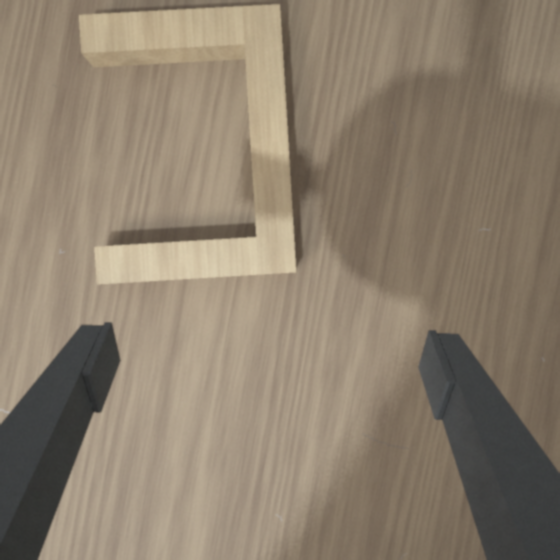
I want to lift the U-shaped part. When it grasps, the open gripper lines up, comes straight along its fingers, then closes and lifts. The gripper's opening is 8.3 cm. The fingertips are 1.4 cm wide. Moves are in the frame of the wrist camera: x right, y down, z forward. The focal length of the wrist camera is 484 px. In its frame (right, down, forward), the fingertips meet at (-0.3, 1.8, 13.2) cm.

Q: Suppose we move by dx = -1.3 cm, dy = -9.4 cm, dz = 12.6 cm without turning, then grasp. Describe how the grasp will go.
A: It's held firmly, and lifts cleanly.

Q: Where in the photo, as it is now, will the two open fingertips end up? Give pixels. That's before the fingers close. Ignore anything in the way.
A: (173, 132) and (329, 137)

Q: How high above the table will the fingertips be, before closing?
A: 1.0 cm
